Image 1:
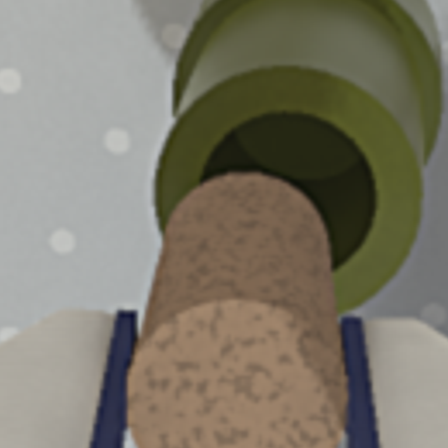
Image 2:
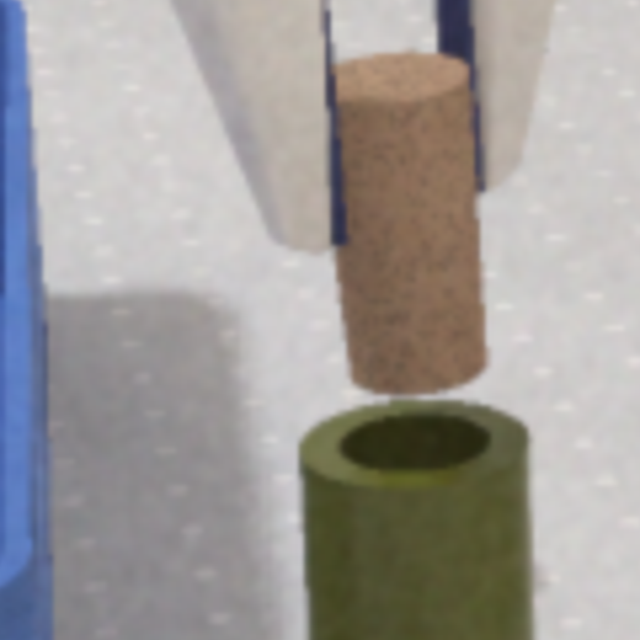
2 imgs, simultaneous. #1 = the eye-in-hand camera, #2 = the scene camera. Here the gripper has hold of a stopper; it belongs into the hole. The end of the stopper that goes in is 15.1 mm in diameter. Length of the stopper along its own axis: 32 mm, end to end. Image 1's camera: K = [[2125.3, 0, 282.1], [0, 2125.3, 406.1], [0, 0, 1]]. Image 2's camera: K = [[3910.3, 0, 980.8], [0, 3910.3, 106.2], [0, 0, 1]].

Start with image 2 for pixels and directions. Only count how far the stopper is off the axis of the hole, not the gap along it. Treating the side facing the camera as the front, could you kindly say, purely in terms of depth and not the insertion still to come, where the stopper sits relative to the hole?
Behind it
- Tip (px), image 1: [245, 252]
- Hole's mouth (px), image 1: [287, 198]
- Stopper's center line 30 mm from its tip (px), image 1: [237, 393]
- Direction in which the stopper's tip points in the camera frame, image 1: [0.00, -0.40, 0.91]
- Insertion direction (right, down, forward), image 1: [0.06, -0.38, 0.92]
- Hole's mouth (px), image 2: [414, 442]
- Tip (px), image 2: [418, 368]
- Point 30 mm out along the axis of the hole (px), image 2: [404, 167]
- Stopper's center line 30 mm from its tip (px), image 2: [391, 96]
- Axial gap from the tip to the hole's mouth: 6 mm
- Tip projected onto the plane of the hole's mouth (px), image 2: [421, 426]
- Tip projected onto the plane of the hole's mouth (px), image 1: [251, 229]

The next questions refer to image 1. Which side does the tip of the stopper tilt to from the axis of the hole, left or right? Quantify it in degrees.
Left, 3 degrees

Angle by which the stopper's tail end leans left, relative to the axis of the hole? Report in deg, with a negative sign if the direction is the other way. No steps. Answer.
-3

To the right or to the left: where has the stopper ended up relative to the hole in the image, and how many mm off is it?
To the left, 3 mm

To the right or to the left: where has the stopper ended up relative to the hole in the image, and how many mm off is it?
To the left, 3 mm
